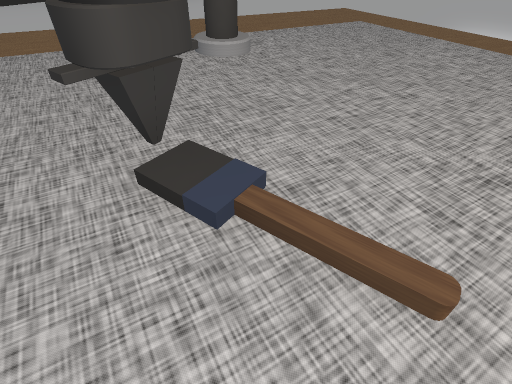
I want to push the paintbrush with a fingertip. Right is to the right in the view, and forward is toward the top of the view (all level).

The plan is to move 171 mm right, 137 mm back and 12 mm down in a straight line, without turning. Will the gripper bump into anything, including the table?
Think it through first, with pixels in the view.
Path of the gripper's tip: (154, 142) to (466, 329)
Height above the table: 8 mm to -4 mm
After 19 mm, a finger hits the paintbrush at (168, 151).
Answer: Yes
